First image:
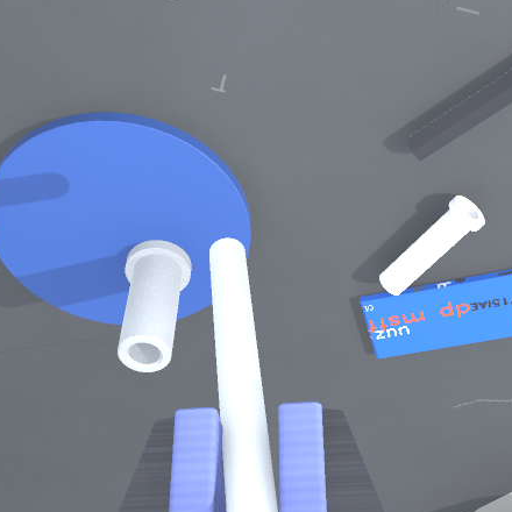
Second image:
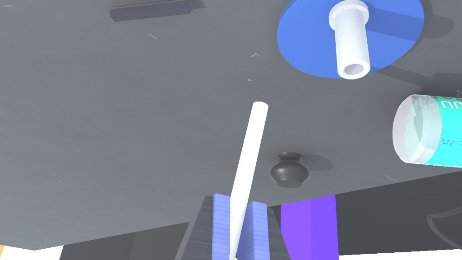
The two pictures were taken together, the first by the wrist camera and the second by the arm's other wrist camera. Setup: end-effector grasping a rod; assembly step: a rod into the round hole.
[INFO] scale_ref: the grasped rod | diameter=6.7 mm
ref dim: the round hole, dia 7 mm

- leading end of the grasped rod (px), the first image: [227, 252]
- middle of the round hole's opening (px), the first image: [144, 355]
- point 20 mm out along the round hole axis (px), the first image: [131, 430]
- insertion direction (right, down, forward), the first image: [0.03, -0.64, 0.77]
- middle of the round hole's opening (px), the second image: [353, 70]
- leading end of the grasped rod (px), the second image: [260, 105]
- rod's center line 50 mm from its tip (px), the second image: [234, 220]
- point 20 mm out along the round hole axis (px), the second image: [358, 116]
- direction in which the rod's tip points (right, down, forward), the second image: [0.23, -0.88, 0.42]
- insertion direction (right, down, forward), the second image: [0.09, -0.88, 0.47]
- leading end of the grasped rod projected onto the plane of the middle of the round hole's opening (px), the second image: [261, 95]
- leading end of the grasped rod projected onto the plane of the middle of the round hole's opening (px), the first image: [228, 234]
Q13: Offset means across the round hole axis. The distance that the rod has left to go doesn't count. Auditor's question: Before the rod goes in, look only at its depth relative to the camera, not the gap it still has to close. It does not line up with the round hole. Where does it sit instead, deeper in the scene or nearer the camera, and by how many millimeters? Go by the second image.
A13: Deeper in the scene, 14.2 mm
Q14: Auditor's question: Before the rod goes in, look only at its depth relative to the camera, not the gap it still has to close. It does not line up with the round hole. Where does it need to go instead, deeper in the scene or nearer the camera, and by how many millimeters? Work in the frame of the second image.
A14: Nearer the camera, 14.2 mm
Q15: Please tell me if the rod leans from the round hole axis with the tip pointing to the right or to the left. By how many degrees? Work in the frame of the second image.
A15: right, 9°
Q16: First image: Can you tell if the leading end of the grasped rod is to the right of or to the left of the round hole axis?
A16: right
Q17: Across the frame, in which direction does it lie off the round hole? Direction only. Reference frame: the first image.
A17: right
